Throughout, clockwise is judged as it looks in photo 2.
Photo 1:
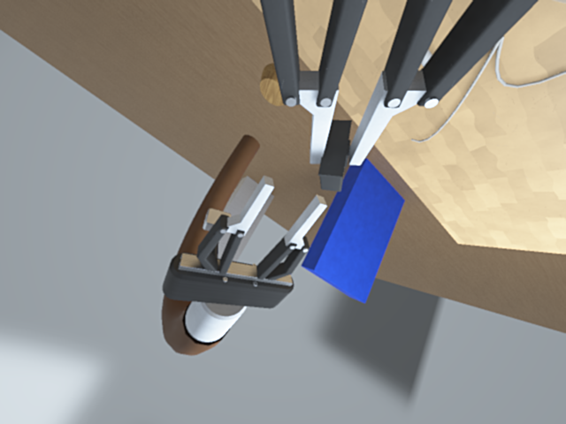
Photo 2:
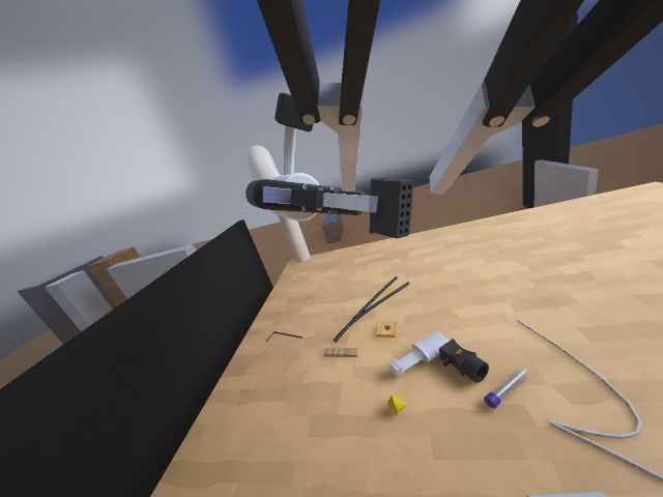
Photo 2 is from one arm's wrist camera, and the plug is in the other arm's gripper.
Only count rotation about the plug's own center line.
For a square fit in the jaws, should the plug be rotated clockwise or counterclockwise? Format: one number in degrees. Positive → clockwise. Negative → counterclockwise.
+9
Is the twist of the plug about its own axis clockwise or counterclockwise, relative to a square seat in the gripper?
counterclockwise
